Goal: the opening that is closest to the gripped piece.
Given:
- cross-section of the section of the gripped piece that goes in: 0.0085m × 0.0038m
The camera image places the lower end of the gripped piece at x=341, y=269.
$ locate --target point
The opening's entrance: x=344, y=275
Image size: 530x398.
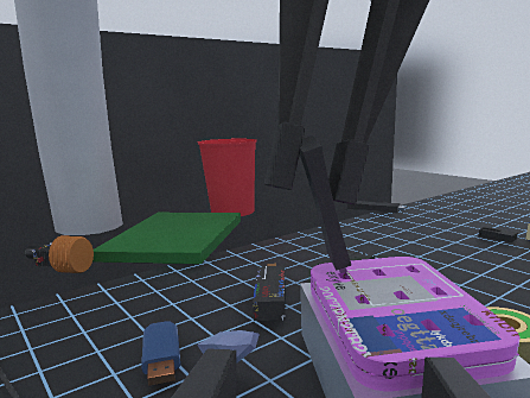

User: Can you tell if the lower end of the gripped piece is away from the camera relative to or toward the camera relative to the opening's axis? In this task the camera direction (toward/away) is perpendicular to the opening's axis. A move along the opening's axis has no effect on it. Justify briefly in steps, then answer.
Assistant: Tip at x=341, y=269, opening at x=344, y=275
Gap along the axis ≈ 2.0 mm
Pushed straight in, it lands at x=341, y=272
Its miss has a component of 2.9 px away from the camera
Scale that way ≈ 0.77 px/mm
Offset = 2.9 / 0.77 = 3.8 mm
Final answer: away

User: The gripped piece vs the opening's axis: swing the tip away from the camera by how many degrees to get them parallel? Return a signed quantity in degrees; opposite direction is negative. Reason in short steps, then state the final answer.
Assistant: If it were straight, the gripped piece would be seen about 68° from end-on
It's seen about 55° from end-on
Its upper end leans 68 - 55 = 13° toward the camera, so its tip points away from the camera
Final answer: -13

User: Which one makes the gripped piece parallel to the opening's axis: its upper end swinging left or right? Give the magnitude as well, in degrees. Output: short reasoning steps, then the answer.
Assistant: Tip at x=341, y=269
50 mm back along its center line: x=317, y=178
If it were straight, that would be at x=342, y=167
The difference has a component of 24.7 px left
At about 2.24 px/mm, that's 24.7 / 2.24 = 11.0 mm
Its upper end leans asin(11.0 / 50) = 13° that way, so its tip points right
Final answer: right, 13 degrees
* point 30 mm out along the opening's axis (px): x=344, y=216
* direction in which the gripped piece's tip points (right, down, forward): [0.27, 0.81, 0.52]
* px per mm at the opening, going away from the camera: 0.8
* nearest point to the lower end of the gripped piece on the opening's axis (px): x=344, y=271
